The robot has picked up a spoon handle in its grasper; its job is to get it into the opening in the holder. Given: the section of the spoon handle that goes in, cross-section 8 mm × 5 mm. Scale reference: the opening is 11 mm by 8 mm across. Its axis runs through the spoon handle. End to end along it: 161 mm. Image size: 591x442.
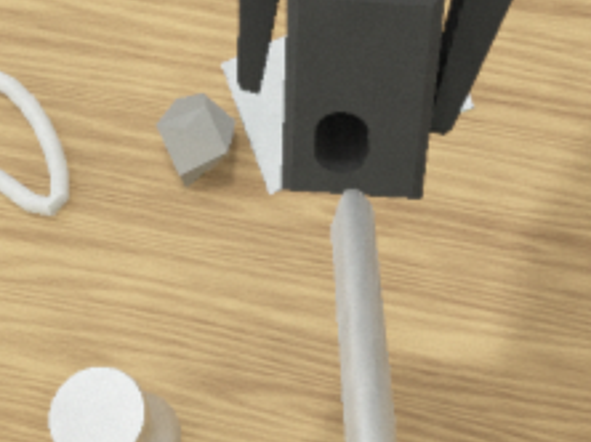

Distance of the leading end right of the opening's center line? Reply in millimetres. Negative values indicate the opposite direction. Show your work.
Leading end at (350, 202), opening at (341, 143)
Gap along the axis ≈ 13.5 mm
Pushed straight in, it lands at (354, 144)
Its miss has a component of 12.8 px right
Scale that way ≈ 6.84 px/mm
Offset = 12.8 / 6.84 = 1.9 mm
=> 1.9

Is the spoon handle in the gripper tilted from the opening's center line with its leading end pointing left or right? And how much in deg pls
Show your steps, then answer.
Leading end at (350, 202)
30 mm back along its center line: (362, 339)
If it were straight, that would be at (342, 353)
The difference has a component of 19.3 px right
At about 7.94 px/mm, that's 19.3 / 7.94 = 2.4 mm
Its back end leans asin(2.4 / 30) = 5° that way, so its leading end points left
=> Left, 5 degrees

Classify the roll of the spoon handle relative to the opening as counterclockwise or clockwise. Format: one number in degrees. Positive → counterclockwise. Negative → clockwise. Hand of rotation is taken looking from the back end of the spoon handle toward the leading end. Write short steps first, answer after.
Across its leading end, its midline runs from (340, 200) to (361, 204)
Matched to the opening, that would run from (339, 202) to (361, 203)
So it's rolled about 12° clockwise
=> -12

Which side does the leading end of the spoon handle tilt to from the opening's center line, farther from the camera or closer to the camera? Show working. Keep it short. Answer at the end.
Leading end at (350, 202)
30 mm back along its center line: (362, 339)
If it were straight, that would be at (342, 353)
The difference has a component of 13.5 px closer to the camera
At about 5.67 px/mm, that's 13.5 / 5.67 = 2.4 mm
Its back end leans asin(2.4 / 30) = 5° that way, so its leading end points farther from the camera
=> Farther
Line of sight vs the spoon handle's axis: 35 degrees
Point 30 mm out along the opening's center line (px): (332, 280)
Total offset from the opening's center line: 1.9 mm
